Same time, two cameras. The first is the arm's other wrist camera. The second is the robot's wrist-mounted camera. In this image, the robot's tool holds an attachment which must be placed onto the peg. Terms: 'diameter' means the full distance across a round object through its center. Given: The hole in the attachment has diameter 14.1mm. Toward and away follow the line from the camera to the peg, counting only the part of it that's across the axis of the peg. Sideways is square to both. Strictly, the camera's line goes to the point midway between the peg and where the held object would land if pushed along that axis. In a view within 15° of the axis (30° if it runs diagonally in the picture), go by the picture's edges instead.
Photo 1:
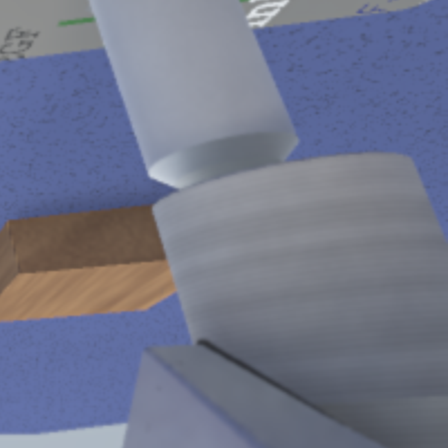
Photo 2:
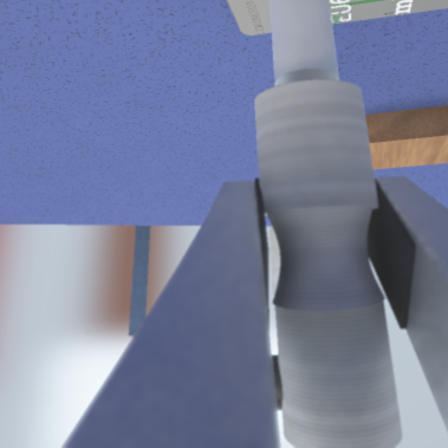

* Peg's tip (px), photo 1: (226, 174)
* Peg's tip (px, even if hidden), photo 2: (307, 90)
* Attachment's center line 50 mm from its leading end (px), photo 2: (337, 396)
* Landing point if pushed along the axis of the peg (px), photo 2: (305, 79)
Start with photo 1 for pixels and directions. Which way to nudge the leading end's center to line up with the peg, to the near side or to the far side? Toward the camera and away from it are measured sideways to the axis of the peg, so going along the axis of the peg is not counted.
Far side
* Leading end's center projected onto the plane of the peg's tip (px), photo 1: (258, 152)
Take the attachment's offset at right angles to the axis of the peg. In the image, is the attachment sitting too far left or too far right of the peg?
Right
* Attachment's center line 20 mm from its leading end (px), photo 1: (342, 384)
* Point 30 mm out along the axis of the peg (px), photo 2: (321, 240)
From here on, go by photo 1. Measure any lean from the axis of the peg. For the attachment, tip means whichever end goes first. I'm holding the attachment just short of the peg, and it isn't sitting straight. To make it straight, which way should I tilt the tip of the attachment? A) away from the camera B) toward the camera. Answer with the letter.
A
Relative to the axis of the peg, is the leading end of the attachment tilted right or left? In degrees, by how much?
Right, 2 deg
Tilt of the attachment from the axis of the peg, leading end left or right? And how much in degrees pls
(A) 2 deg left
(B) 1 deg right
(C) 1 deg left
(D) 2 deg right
D
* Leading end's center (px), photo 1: (272, 185)
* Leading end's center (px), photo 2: (307, 96)
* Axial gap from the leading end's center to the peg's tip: 3.8 mm
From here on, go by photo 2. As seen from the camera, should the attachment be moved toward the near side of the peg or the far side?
far
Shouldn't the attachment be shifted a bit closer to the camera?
No
